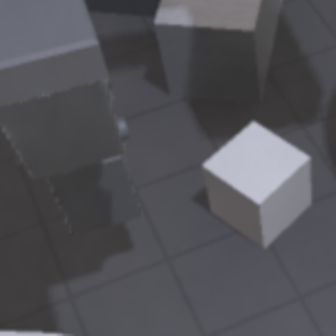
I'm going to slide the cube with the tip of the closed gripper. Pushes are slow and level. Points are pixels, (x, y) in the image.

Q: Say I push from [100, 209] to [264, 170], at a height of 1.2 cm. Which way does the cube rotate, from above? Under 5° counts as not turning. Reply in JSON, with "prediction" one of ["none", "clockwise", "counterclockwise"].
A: {"prediction": "clockwise"}
